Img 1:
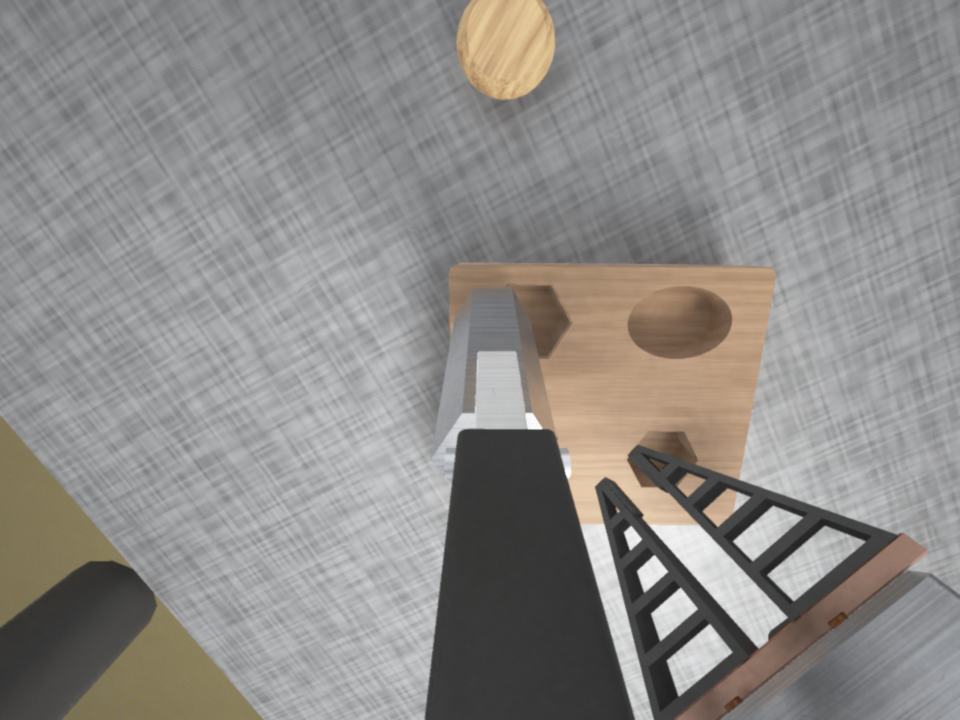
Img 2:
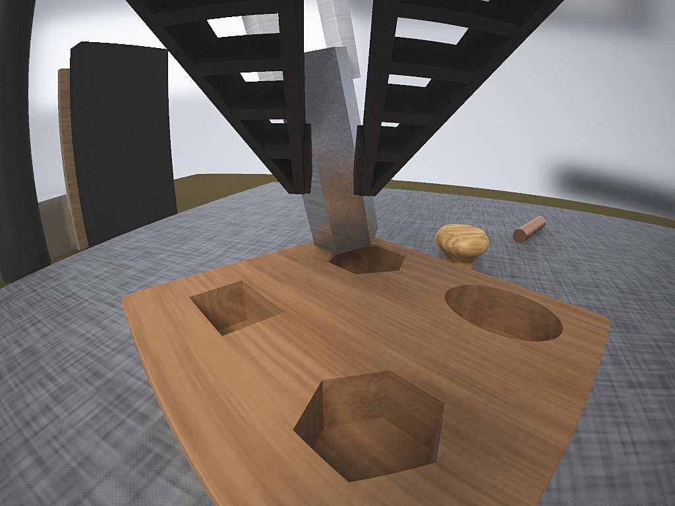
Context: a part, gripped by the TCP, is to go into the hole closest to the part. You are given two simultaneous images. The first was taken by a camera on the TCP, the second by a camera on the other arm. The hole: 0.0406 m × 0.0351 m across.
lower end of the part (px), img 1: (492, 318)
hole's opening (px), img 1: (529, 321)
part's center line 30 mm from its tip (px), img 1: (492, 348)
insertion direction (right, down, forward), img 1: [0.01, -0.25, 0.97]
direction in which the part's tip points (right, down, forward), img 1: [0.00, -0.49, 0.87]
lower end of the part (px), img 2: (346, 236)
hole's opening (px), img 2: (367, 257)
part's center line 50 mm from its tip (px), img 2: (328, 146)
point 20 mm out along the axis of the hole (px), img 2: (368, 219)
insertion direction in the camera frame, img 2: [0.00, 0.93, 0.36]
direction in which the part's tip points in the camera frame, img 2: [0.19, 0.84, 0.51]
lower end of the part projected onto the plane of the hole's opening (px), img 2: (346, 247)
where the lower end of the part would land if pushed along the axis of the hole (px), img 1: (491, 317)

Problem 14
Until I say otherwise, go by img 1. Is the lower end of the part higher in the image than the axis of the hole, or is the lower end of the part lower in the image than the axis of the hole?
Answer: higher

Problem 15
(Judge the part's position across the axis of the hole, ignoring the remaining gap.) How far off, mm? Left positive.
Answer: 18 mm

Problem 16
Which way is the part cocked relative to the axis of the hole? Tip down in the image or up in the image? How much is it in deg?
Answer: up, 14.6 degrees

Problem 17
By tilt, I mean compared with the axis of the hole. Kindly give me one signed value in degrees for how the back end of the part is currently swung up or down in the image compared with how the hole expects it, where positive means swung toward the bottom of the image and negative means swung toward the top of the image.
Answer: +14.6°
